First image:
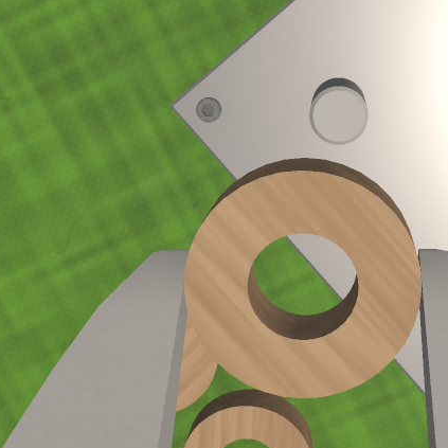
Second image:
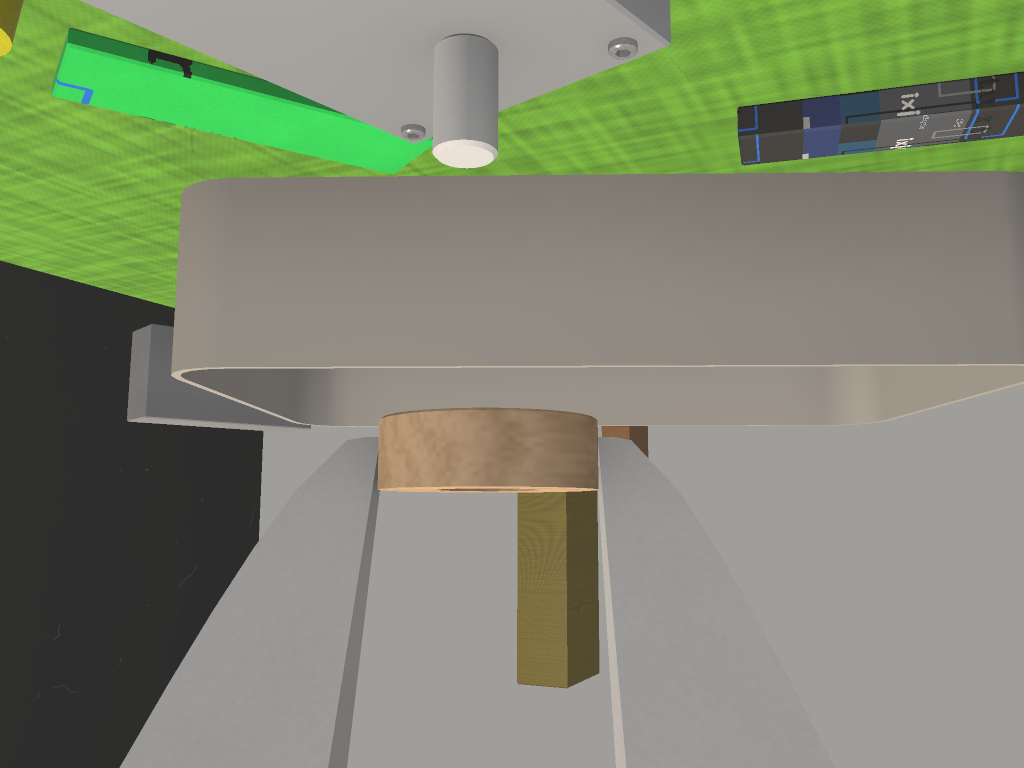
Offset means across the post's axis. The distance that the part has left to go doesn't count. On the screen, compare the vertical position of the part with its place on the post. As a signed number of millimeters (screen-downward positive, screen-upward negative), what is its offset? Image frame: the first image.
+14.3 mm

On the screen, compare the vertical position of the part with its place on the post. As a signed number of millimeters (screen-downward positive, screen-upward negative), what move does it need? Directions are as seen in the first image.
-14.3 mm

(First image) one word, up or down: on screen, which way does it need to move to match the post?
up

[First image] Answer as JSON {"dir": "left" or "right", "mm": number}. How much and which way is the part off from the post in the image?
{"dir": "left", "mm": 4.4}
